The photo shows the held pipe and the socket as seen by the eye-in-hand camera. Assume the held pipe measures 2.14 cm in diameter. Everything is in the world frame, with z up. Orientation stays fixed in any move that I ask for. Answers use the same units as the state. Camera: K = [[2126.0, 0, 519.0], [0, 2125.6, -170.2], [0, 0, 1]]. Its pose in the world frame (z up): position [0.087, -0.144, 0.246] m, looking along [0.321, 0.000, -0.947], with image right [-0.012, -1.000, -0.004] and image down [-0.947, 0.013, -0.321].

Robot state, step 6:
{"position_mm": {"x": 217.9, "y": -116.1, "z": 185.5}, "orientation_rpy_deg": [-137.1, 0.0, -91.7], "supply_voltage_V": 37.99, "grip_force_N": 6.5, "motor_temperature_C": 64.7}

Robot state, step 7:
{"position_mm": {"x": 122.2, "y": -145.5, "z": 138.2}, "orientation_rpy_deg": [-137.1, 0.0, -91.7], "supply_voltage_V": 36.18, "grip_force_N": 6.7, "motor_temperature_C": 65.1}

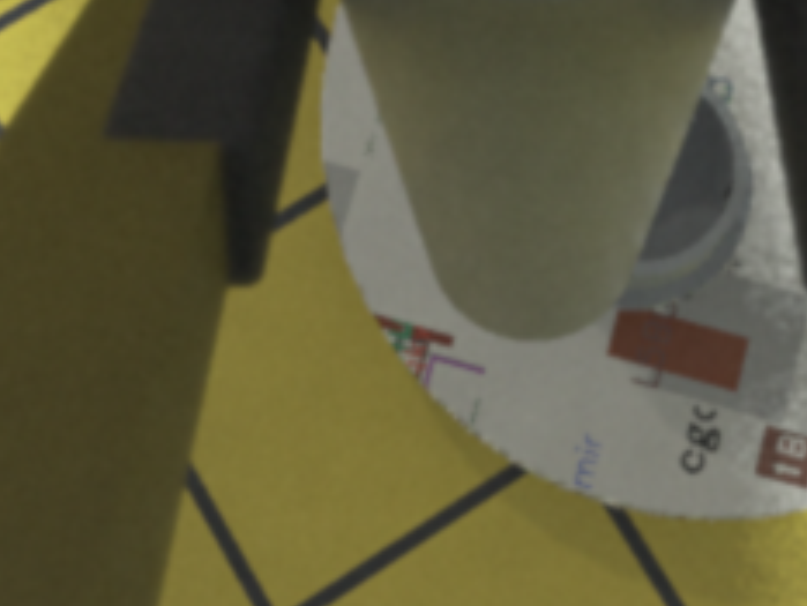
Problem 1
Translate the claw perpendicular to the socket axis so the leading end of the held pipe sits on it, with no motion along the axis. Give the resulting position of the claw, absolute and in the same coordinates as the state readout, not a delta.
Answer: {"x": 133.6, "y": -157.7, "z": 138.2}
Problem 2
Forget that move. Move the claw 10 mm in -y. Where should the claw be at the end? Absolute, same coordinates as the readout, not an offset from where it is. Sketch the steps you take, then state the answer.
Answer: Now at {"x": 122.2, "y": -145.5, "z": 138.2}
Move by {"x": 0.0, "y": -10.0, "z": 0.0}
x: 122.2 + 0.0 = 122.2
y: -145.5 - 10.0 = -155.5
z: 138.2 + 0.0 = 138.2
Final answer: {"x": 122.2, "y": -155.5, "z": 138.2}
